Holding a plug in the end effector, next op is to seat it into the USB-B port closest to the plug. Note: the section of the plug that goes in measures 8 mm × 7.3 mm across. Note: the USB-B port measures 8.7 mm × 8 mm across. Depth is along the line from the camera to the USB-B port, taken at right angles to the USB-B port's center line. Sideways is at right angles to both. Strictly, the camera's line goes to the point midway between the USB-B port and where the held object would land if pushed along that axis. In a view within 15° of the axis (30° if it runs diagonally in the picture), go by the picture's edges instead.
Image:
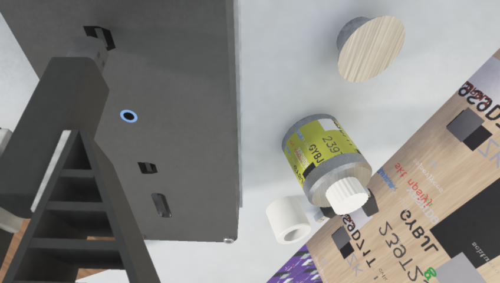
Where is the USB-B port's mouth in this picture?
(100, 39)
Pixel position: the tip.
(93, 46)
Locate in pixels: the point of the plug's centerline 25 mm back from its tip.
(67, 110)
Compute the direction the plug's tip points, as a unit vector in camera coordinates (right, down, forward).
[0.00, -0.83, 0.56]
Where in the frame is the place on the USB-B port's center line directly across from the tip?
(93, 48)
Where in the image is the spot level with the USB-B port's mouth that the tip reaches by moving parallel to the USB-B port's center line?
(100, 36)
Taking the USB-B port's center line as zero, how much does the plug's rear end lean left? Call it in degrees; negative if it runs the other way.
-8.0
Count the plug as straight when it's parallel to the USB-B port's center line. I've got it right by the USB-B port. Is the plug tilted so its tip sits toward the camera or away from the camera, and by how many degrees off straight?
Tip toward the camera, 5.4°
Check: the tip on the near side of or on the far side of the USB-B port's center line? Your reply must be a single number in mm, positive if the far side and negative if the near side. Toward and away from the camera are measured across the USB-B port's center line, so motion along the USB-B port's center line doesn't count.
-1
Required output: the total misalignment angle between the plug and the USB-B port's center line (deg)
9.6
